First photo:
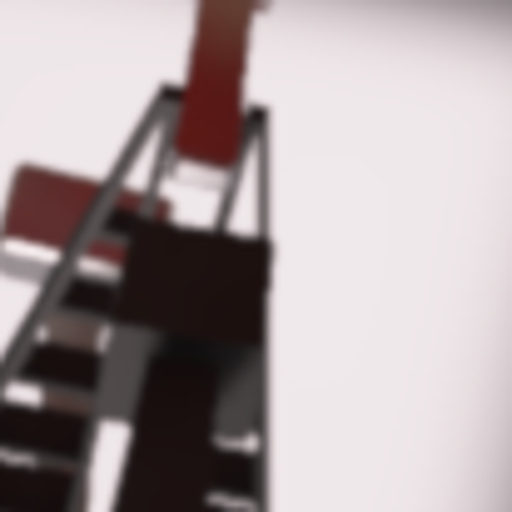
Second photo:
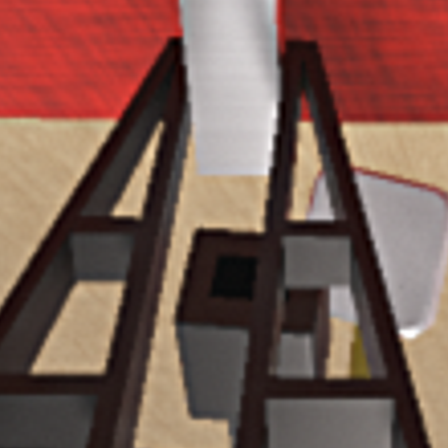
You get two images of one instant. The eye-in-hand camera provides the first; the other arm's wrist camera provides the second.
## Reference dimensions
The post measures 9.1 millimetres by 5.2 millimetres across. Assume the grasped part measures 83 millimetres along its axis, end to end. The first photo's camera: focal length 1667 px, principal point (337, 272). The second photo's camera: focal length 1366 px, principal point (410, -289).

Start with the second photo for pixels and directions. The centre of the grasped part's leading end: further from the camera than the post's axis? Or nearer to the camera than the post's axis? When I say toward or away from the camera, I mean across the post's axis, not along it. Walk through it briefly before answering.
Leading end at (252, 278), post at (243, 161)
Gap along the axis ≈ 29.4 mm
Pushed straight on, it lands at (241, 127)
Its miss has a component of 34.0 px further from the camera
Scale that way ≈ 7.55 px/mm
Offset = 34.0 / 7.55 = 4.5 mm
=> further

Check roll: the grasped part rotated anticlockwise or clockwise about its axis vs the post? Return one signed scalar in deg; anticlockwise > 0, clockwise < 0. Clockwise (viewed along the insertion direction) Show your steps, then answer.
Across its leading end, its midline runs from (183, 272) to (321, 283)
Matched to the post, that would run from (182, 277) to (322, 278)
So it's rolled about 4° anticlockwise
=> +4

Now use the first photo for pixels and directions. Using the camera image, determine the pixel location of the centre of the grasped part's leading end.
(197, 272)

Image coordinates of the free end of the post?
(201, 175)

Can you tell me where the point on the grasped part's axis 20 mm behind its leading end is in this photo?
(181, 373)

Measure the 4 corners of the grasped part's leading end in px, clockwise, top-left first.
(132, 212), (277, 237), (259, 328), (119, 305)

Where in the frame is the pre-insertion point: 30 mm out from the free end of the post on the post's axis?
(183, 303)

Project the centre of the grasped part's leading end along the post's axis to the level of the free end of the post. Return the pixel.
(213, 149)
